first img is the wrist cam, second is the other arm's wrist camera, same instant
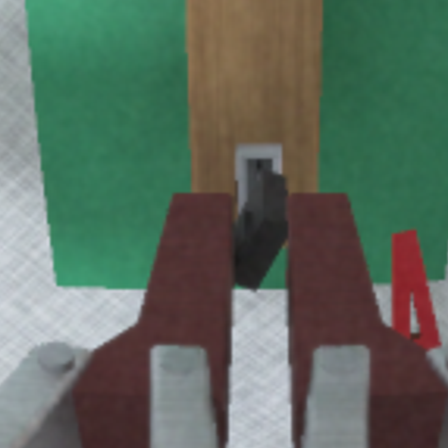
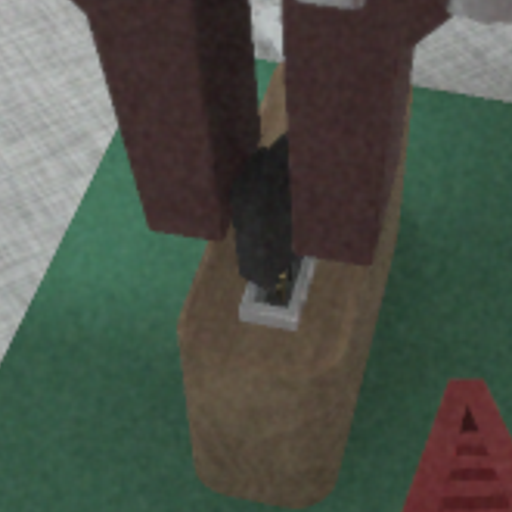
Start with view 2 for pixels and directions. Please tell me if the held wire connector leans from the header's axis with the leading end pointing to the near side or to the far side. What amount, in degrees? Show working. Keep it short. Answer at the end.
Leading end at [282, 253]
10 mm back along its center line: [278, 203]
If it were straight, that would be at [281, 201]
The difference has a component of 1.4 px to the near side
At about 5.65 px/mm, that's 1.4 / 5.65 = 0.2 mm
Its rear end leans asin(0.2 / 10) = 1° that way, so its leading end points to the far side
Final answer: 1 degree to the far side

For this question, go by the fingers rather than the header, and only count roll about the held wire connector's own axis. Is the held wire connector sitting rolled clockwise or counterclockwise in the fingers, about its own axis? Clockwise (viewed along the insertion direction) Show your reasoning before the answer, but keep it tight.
Across its leading end, its midline runs from [269, 246] to [295, 261]
Square in the fingers, that would run from [266, 251] to [298, 256]
So it's rolled about 23° clockwise
Final answer: clockwise

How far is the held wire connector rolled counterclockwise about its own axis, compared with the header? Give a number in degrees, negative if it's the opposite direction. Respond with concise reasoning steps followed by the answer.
Across its leading end, its midline runs from [269, 246] to [295, 261]
Matched to the header, that would run from [266, 251] to [298, 256]
So it's rolled about 23° clockwise
Final answer: -23

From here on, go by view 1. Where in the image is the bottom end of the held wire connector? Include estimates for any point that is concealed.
[260, 199]

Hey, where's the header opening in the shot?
[259, 190]

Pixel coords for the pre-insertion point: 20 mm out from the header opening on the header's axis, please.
[263, 253]

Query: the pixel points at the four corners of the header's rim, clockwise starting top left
[245, 159], [273, 158], [272, 221], [246, 221]

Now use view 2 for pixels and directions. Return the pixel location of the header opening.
[282, 268]

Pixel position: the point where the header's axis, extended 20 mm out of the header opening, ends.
[281, 162]

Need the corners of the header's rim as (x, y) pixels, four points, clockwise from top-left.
[277, 230], [310, 236], [287, 308], [252, 301]

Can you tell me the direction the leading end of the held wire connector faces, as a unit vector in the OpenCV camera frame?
[-0.01, 0.59, 0.80]

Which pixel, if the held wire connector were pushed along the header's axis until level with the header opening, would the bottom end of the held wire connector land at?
[282, 268]

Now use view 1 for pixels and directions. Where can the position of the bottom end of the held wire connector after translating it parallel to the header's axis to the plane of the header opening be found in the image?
[259, 190]
